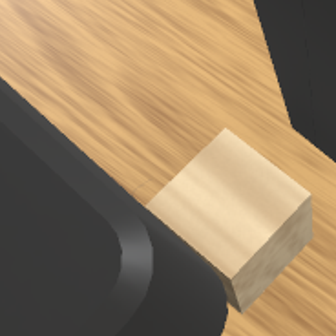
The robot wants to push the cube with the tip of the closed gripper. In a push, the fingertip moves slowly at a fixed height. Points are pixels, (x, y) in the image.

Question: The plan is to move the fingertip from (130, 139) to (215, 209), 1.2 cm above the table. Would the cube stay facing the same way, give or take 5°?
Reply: Yes.
